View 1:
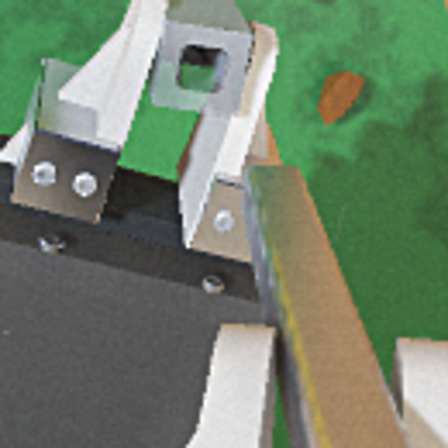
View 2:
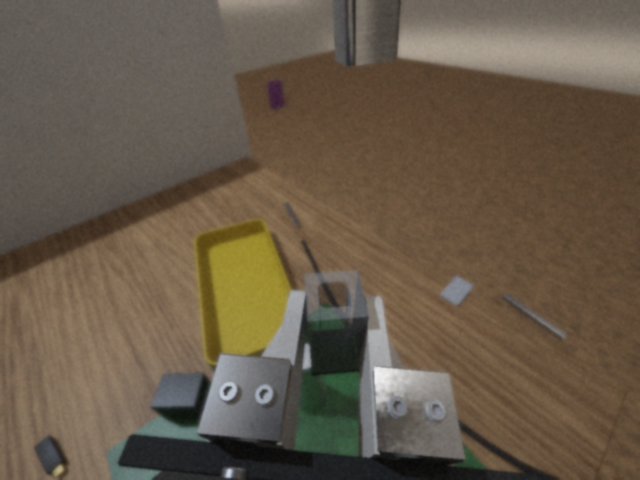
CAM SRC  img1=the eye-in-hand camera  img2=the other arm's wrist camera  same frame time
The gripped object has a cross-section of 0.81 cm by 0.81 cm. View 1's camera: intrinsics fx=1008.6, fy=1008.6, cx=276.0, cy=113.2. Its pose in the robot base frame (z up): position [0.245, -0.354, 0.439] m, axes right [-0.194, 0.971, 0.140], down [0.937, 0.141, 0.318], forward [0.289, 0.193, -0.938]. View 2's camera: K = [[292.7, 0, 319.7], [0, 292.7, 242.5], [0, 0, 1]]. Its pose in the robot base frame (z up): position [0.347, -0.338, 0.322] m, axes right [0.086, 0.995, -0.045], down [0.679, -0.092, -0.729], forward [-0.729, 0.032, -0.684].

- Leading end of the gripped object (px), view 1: (271, 193)
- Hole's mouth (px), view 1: (202, 70)
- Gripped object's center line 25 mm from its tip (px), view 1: (294, 269)
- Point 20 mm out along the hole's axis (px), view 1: (214, 102)
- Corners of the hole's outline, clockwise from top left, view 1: (183, 44), (229, 51), (221, 95), (176, 88)
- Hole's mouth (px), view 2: (334, 293)
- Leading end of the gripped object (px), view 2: (365, 58)
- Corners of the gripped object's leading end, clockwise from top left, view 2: (332, 58), (380, 51), (401, 59), (347, 67)
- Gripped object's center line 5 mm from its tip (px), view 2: (365, 17)
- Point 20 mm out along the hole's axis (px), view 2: (336, 243)
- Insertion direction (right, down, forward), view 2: [0.01, 0.73, 0.68]
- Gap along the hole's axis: 58 mm
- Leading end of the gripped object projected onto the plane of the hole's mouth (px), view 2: (346, 292)
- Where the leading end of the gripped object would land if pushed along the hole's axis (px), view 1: (221, 72)
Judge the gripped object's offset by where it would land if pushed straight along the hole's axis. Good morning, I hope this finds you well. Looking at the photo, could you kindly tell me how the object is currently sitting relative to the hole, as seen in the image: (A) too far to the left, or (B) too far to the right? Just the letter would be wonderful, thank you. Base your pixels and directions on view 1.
B
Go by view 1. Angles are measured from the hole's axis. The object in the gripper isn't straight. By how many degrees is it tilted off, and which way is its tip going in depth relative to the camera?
4°, tip away from the camera
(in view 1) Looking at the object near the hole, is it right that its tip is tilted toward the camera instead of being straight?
No
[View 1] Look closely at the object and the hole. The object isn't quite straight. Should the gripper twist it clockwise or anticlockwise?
clockwise
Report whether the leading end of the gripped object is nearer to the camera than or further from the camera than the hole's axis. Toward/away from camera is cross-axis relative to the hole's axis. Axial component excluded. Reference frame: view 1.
Further
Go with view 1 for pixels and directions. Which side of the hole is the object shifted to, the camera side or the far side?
The far side, 2 mm.
